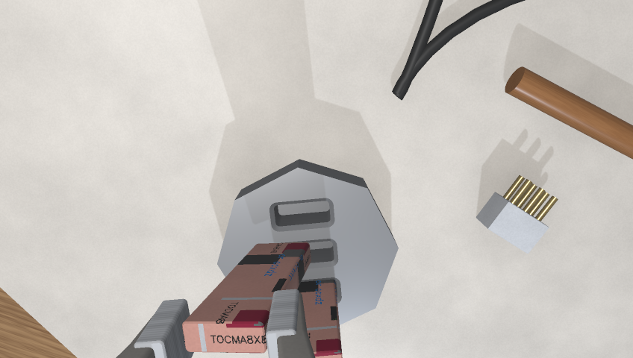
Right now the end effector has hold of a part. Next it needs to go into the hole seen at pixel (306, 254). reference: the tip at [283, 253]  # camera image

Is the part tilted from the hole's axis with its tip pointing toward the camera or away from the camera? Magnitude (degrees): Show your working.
Tip at [283, 253]
50 mm back along its center line: [248, 302]
If it were straight, that would be at [272, 311]
The difference has a component of 5.2 px toward the camera
At about 2.55 px/mm, that's 5.2 / 2.55 = 2.0 mm
Its rear end leans asin(2.0 / 50) = 2° that way, so its tip points away from the camera
Answer: Away, 2°
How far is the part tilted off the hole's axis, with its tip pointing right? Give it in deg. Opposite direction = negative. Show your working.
Tip at [283, 253]
50 mm back along its center line: [248, 302]
If it were straight, that would be at [272, 311]
The difference has a component of 25.0 px left
At about 2.86 px/mm, that's 25.0 / 2.86 = 8.7 mm
Its rear end leans asin(8.7 / 50) = 10° that way, so its tip points right
Answer: 10
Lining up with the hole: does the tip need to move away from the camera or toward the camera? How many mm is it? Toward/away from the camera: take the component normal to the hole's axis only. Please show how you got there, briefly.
Tip at [283, 253], hole at [306, 254]
Gap along the axis ≈ 11.1 mm
Pushed straight in, it lands at [284, 243]
Its miss has a component of 8.7 px toward the camera
Scale that way ≈ 1.91 px/mm
Offset = 8.7 / 1.91 = 4.6 mm
Answer: Away, 4.6 mm
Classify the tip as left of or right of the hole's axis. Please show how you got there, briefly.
Tip at [283, 253], hole at [306, 254]
Gap along the axis ≈ 11.1 mm
Pushed straight in, it lands at [284, 243]
Its miss has a component of 22.8 px left
Scale that way ≈ 2.05 px/mm
Offset = 22.8 / 2.05 = 11.1 mm
Answer: Left
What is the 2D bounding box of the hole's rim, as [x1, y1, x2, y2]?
[278, 242, 334, 267]
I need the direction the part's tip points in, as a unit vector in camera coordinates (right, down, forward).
[0.17, -0.18, 0.97]
